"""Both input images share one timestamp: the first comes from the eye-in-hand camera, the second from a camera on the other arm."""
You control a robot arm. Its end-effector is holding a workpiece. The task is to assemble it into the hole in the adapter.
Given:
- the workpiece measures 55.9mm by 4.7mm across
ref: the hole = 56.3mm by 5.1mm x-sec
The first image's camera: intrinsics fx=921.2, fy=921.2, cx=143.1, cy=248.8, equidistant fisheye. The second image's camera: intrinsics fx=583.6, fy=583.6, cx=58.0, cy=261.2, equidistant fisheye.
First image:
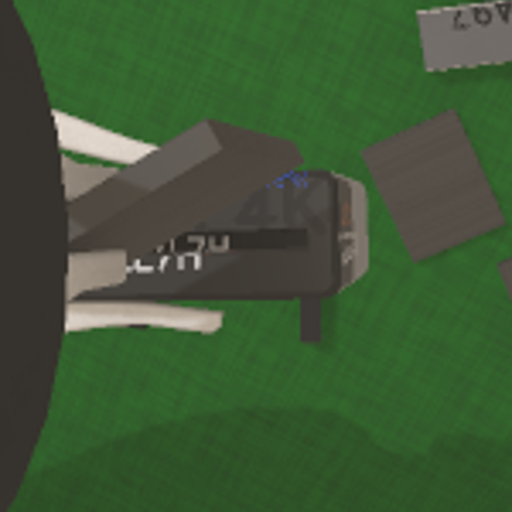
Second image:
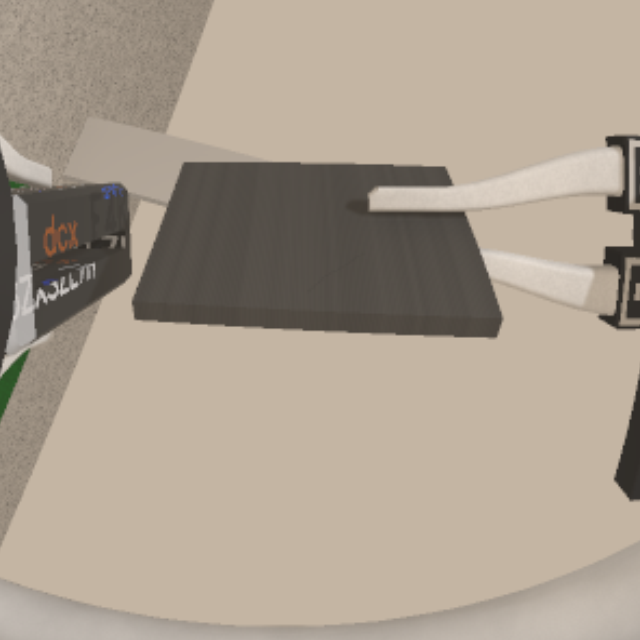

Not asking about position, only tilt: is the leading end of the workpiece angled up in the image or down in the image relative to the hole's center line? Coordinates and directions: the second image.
Up
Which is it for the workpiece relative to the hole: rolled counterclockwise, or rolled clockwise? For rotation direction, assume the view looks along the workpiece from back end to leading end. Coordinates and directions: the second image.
Counterclockwise
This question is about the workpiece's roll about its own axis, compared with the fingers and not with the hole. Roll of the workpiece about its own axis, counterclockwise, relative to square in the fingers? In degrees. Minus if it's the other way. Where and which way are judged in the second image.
27
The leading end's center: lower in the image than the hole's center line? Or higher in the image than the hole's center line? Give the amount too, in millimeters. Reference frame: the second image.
5.6 mm higher
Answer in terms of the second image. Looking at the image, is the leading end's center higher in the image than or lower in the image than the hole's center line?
Higher
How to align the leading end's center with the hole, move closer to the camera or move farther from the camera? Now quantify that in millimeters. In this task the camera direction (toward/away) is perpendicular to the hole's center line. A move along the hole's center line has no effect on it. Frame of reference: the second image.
4.2 mm closer
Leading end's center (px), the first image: (182, 220)
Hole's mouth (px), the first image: (182, 243)
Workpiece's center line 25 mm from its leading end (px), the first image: (142, 226)
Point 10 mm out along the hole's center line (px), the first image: (169, 245)
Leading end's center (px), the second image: (163, 228)
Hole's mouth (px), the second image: (88, 254)
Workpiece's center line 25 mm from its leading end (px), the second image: (275, 231)
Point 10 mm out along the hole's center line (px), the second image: (130, 254)
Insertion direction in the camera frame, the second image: [-0.91, -0.01, 0.40]
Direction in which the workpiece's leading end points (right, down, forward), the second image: [-0.92, -0.04, 0.40]
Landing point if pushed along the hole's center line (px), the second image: (94, 229)
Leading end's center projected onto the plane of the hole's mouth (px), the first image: (203, 220)
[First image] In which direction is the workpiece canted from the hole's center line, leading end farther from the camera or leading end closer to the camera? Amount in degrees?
0°
